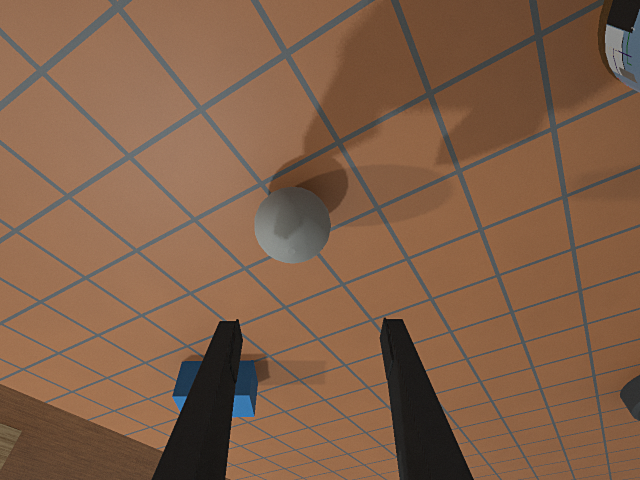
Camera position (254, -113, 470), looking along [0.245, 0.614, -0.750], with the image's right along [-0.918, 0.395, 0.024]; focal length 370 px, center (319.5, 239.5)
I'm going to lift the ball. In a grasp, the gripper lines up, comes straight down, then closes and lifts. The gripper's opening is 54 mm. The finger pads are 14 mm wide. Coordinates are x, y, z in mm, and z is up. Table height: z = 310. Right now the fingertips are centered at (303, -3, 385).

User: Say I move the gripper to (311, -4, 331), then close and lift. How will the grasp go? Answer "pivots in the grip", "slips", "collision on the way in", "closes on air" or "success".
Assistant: success

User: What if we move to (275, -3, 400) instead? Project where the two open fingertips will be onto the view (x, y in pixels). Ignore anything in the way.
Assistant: (306, 345) and (465, 343)

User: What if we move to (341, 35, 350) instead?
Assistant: (225, 330) and (324, 329)

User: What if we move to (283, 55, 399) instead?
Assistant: (346, 414) and (467, 412)

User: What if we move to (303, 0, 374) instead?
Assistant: (249, 309) and (379, 308)

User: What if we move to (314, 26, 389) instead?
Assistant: (252, 378) and (377, 376)

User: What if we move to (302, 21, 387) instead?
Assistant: (272, 363) and (400, 361)

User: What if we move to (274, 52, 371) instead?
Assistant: (356, 351) and (466, 350)
